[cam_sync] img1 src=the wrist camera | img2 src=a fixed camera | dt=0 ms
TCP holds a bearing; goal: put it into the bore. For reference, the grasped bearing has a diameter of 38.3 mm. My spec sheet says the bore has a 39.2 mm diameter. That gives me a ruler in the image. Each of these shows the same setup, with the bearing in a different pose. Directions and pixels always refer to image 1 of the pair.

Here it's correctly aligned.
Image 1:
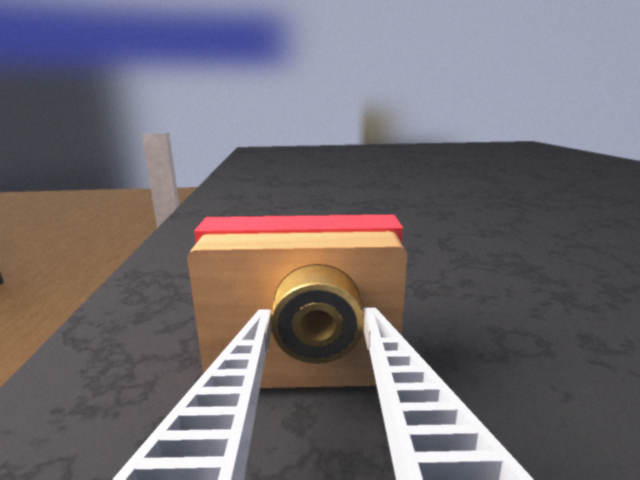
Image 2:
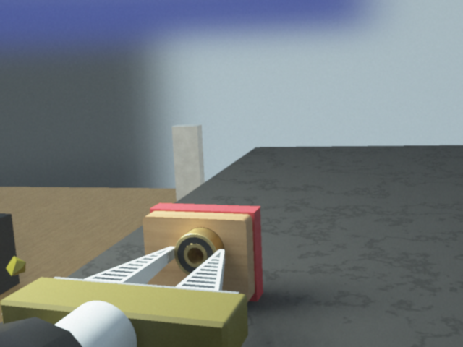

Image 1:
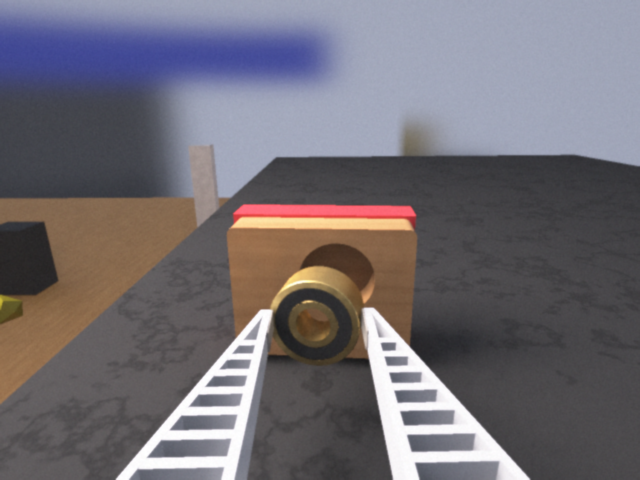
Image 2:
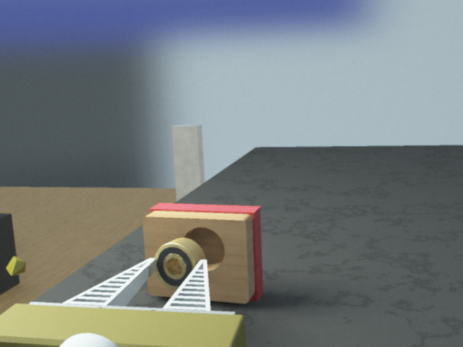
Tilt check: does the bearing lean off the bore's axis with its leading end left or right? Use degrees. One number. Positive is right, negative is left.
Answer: +7.7
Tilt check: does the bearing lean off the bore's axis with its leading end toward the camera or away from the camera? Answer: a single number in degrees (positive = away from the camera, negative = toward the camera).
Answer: +1.8
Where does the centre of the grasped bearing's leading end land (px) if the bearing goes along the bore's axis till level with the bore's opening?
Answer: (325, 282)

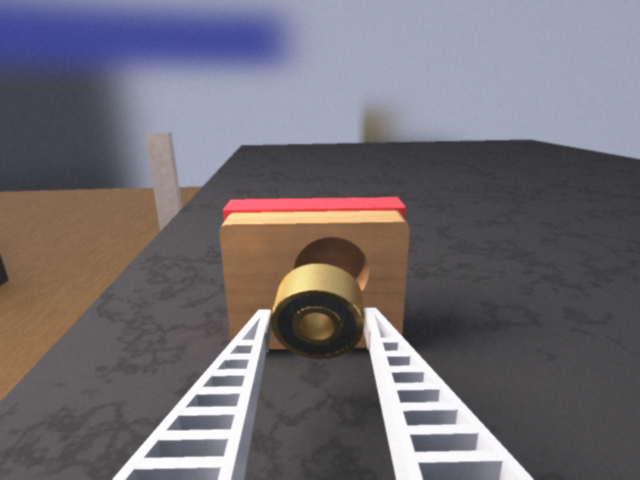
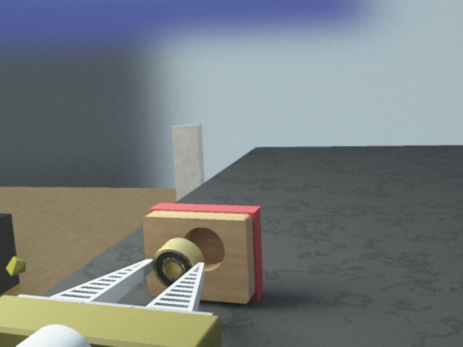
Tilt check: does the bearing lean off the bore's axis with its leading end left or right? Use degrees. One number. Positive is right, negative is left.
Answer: +5.9
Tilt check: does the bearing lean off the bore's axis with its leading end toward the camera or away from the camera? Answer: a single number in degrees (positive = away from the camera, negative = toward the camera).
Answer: -9.8
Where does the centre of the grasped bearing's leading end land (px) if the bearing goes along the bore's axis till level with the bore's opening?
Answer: (319, 272)
